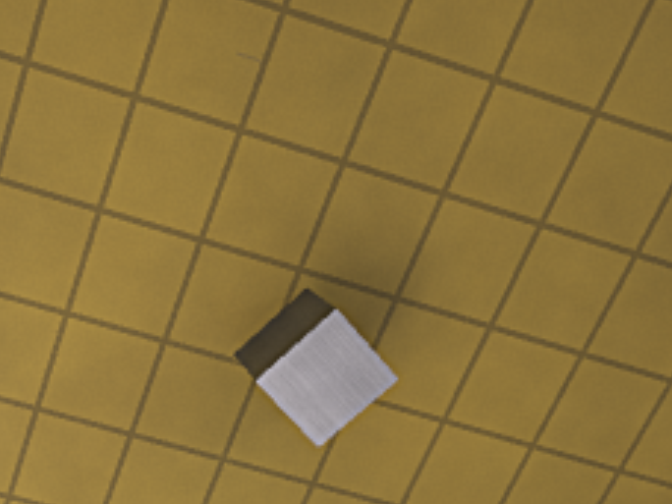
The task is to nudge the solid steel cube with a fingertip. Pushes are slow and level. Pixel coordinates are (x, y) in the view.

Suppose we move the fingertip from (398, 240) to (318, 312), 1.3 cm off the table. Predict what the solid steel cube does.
It slides, and turns counterclockwise by about 30° (seen from above).
